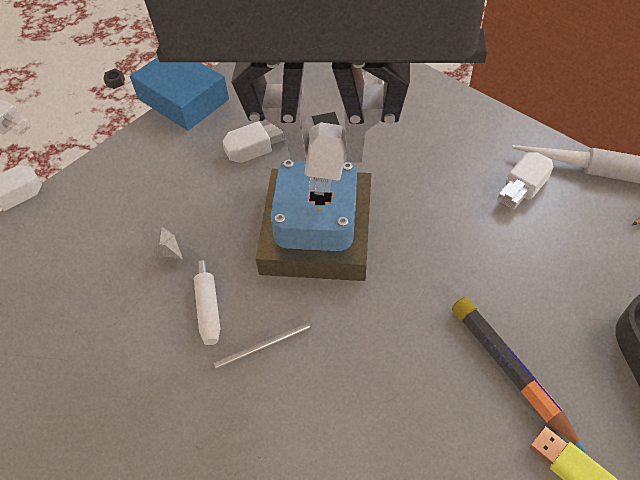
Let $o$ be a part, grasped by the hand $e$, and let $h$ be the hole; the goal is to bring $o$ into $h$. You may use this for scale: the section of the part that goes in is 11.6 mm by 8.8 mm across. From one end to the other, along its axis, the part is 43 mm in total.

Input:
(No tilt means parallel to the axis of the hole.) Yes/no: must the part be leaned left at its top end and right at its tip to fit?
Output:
yes
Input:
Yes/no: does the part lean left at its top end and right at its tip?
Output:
no
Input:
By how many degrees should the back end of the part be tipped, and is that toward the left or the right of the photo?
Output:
9°, toward the left.
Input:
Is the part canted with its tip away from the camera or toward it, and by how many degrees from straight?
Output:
Tip away from the camera, 2°
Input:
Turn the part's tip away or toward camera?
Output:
toward
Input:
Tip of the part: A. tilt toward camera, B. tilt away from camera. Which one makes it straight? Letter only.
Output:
A
